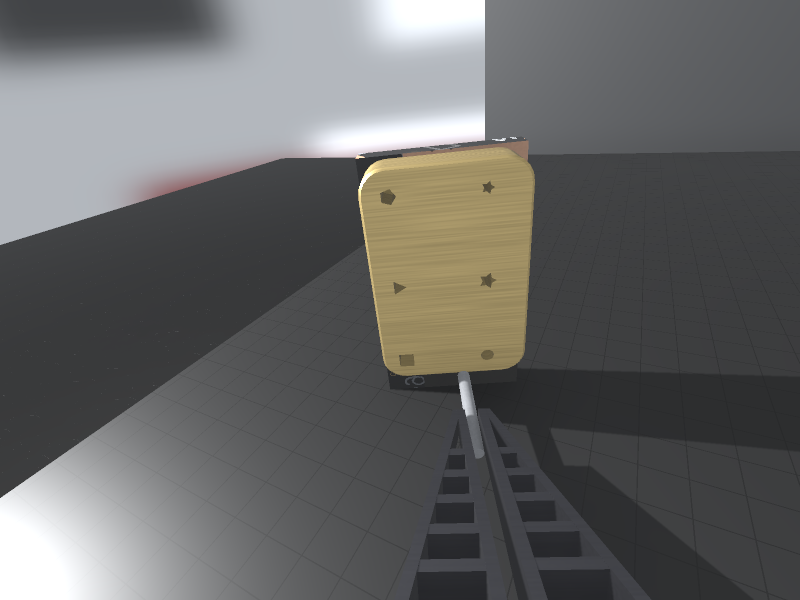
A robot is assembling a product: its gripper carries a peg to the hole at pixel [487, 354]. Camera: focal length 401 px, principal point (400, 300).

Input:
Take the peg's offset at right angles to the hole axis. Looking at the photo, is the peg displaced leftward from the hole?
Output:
Yes
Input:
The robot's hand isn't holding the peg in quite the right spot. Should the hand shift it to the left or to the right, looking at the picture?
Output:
It should shift it to the right.
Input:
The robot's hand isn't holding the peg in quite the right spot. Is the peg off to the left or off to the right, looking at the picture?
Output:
It's off to the left.
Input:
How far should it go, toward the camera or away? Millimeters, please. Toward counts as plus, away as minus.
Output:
+7.3 mm
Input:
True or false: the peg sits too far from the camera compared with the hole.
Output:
True
